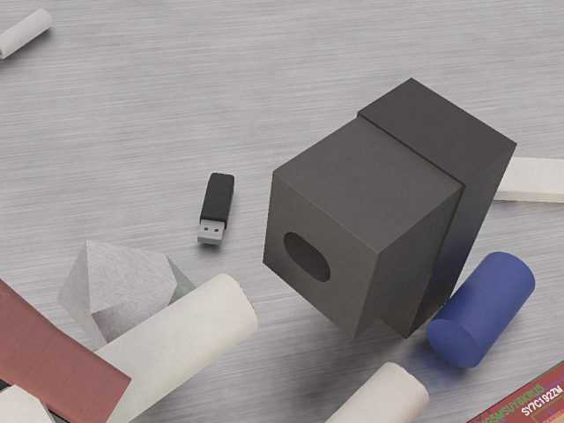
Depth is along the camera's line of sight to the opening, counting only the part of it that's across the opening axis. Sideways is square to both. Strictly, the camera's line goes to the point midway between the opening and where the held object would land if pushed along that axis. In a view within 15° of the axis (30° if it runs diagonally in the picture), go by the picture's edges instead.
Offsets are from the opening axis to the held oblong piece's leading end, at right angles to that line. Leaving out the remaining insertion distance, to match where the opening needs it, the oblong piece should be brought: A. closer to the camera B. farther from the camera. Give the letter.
A
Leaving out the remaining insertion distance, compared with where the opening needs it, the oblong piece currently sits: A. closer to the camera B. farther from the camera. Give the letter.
B
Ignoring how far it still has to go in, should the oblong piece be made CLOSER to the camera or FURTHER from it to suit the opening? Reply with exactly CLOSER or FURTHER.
CLOSER
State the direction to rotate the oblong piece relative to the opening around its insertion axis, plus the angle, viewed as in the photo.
counterclockwise, 33°
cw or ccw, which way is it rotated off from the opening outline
cw
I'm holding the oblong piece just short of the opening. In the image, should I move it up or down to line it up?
down
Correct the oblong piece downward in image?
Yes
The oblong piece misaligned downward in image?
No
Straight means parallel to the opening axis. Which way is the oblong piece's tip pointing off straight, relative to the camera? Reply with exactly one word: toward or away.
away
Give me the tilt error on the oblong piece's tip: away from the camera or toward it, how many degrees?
Away from the camera, 6°
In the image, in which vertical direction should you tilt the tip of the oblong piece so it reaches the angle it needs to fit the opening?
Up
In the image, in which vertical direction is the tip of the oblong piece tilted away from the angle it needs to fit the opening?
Down
